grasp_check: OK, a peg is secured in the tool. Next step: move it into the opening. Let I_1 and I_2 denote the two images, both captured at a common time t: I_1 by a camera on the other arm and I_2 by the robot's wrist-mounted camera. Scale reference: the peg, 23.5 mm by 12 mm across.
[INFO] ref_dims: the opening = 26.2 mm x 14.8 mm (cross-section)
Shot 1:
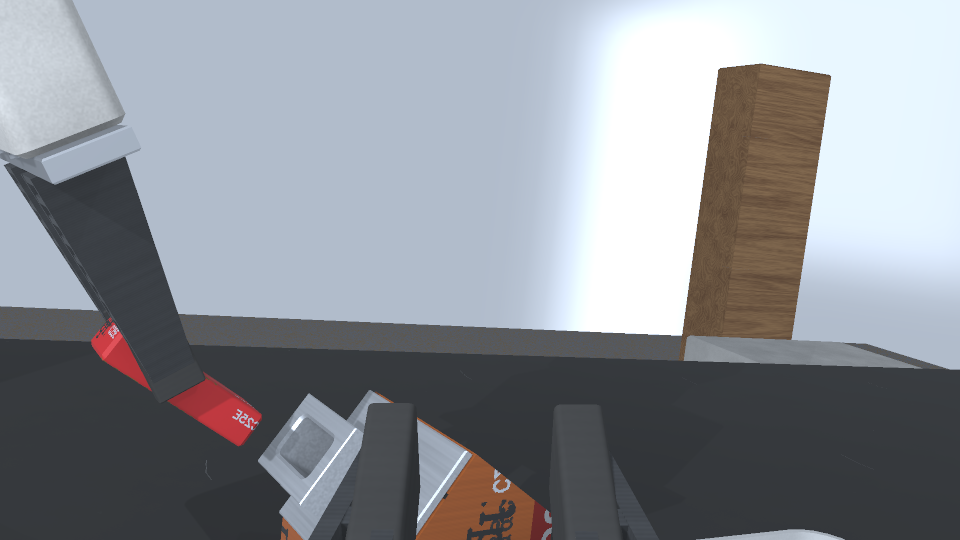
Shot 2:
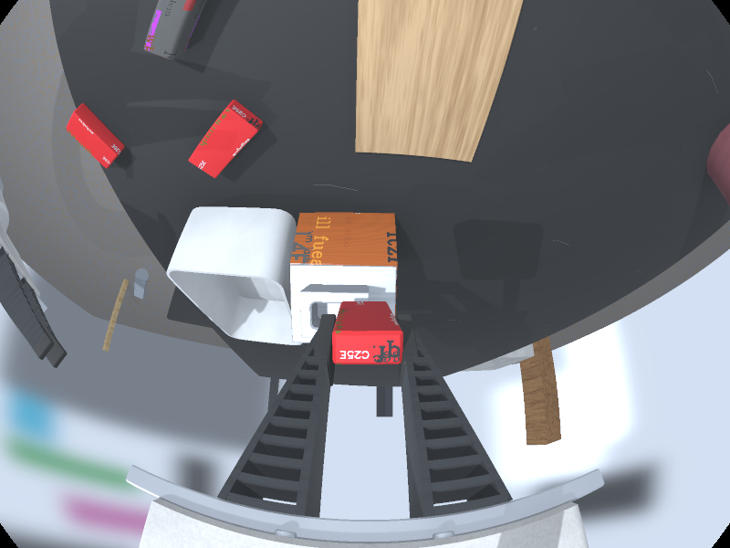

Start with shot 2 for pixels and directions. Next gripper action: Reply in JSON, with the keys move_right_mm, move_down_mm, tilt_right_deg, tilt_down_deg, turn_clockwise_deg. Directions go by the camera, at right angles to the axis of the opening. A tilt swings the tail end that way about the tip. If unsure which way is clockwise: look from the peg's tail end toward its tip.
{"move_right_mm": -17.2, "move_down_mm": 5.9, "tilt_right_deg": -2, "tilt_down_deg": 1, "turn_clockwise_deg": 1}
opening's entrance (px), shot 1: [304, 445]
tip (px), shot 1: [243, 423]
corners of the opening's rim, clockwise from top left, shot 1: [303, 414], [334, 438], [304, 478], [275, 450]
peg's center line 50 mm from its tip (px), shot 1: [113, 338]
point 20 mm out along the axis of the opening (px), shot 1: [257, 412]
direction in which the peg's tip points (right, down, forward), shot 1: [0.65, 0.59, 0.48]
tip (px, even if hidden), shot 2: [364, 312]
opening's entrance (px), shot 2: [334, 316]
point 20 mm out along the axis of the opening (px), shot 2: [329, 326]
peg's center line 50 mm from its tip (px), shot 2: [367, 346]
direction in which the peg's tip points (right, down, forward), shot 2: [-0.03, -0.09, 1.00]
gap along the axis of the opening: 13.7 mm
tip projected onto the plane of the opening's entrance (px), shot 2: [364, 306]
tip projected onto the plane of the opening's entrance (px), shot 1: [273, 443]
